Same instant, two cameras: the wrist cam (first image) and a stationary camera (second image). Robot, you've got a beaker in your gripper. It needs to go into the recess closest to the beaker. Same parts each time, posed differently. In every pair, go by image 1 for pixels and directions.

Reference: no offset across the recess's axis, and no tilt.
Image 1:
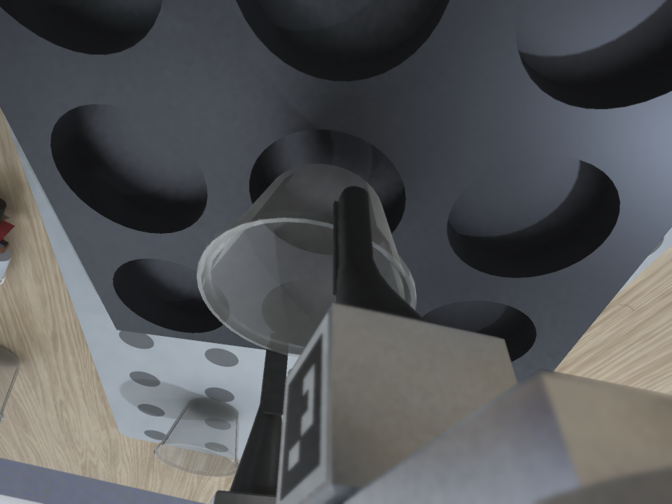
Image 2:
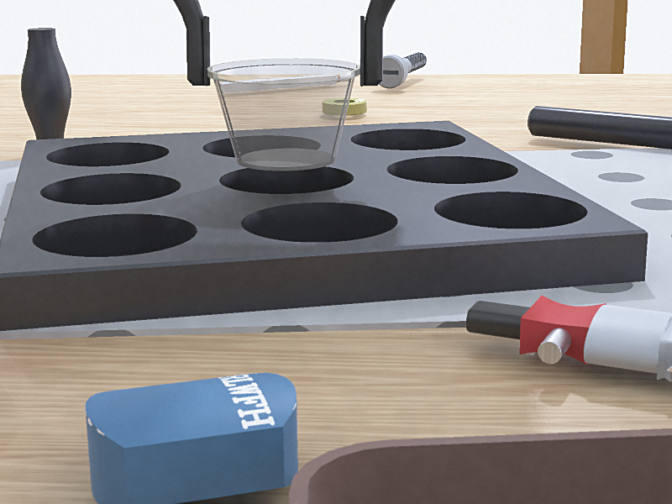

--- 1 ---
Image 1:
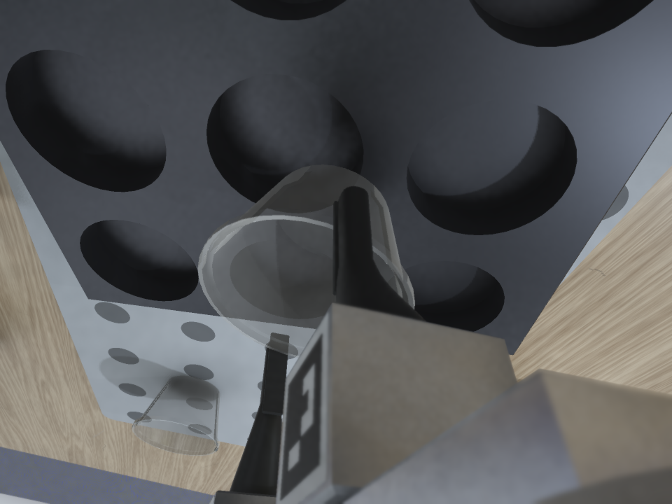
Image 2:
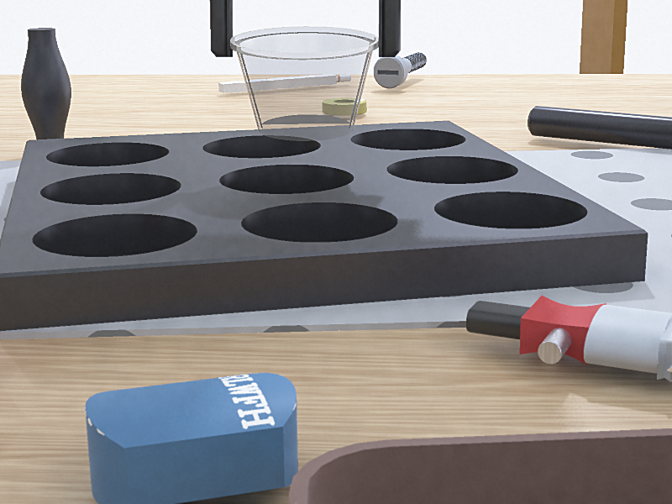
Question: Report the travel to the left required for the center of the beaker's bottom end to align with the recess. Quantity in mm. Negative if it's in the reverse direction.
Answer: 16.6
